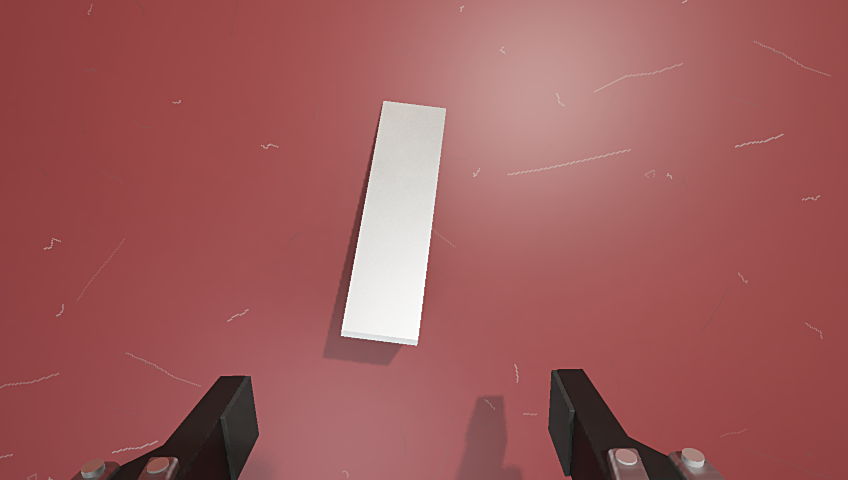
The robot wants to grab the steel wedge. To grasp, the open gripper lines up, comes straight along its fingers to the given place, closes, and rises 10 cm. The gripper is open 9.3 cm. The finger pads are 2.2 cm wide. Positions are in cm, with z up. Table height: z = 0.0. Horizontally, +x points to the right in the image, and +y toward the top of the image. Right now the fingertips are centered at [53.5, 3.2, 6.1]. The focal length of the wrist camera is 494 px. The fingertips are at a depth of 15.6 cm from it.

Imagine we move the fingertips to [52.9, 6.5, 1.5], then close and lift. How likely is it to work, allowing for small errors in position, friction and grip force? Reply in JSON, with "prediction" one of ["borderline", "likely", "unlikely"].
{"prediction": "likely"}
